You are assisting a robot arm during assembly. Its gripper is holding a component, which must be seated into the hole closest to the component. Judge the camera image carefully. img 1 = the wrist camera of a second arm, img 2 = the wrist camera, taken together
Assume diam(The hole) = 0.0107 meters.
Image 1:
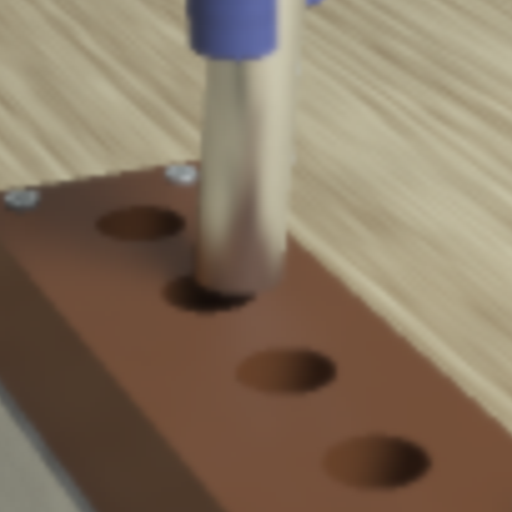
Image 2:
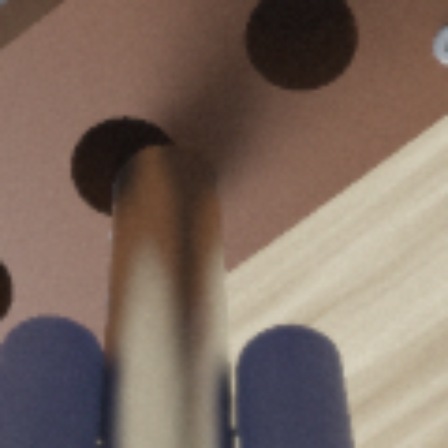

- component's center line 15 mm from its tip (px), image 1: (246, 155)
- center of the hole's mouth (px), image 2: (125, 168)
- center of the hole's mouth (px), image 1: (209, 292)
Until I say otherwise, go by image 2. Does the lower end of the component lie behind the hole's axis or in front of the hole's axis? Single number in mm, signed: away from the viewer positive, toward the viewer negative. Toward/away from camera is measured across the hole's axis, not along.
2
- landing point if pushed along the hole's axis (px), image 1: (237, 279)
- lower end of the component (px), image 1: (237, 275)
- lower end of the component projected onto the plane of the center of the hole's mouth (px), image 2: (167, 190)
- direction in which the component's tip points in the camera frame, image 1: [-0.15, 0.90, 0.40]
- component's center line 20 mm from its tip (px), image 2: (166, 298)
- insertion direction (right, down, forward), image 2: [0.05, -0.20, 0.98]
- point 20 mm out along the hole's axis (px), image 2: (115, 255)
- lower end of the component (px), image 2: (167, 192)
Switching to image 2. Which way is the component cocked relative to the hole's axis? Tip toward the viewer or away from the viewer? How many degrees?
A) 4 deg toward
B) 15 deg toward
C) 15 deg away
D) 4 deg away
A
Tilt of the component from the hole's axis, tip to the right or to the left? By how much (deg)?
1 deg left
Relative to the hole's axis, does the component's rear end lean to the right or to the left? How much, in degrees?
1 deg right
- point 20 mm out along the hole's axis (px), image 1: (205, 129)
